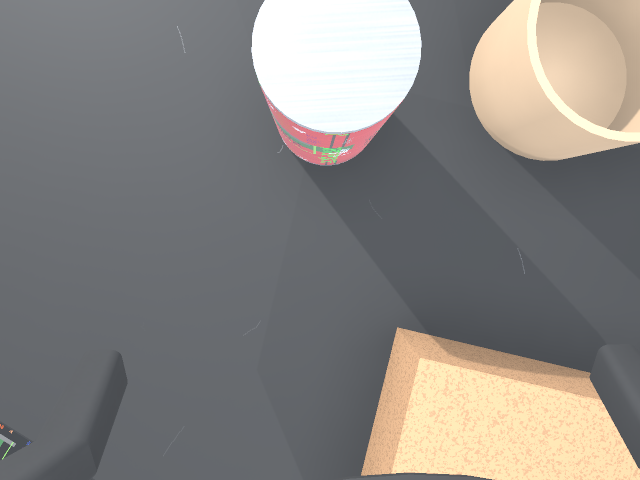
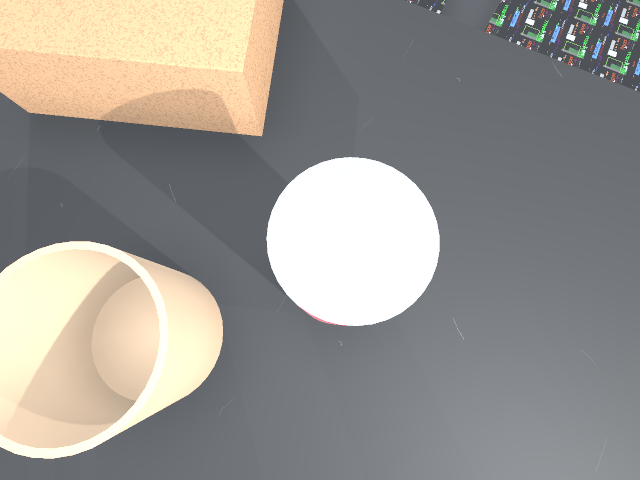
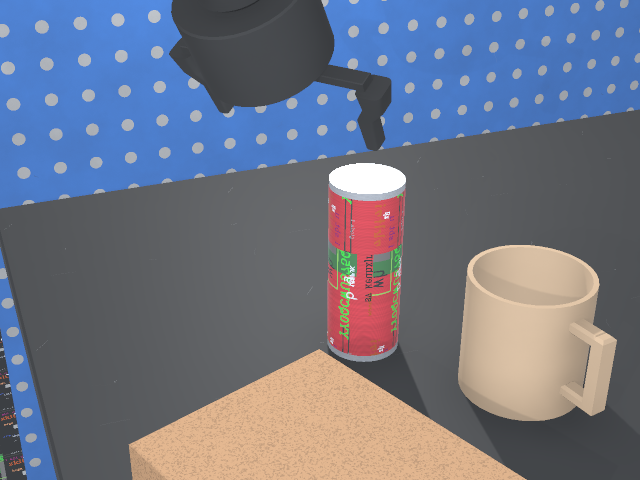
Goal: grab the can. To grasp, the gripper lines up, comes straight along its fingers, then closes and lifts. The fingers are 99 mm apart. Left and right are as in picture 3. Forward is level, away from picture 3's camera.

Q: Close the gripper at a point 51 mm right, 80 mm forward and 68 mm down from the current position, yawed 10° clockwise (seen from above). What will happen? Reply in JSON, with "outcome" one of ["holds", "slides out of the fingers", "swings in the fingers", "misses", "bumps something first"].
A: {"outcome": "holds"}
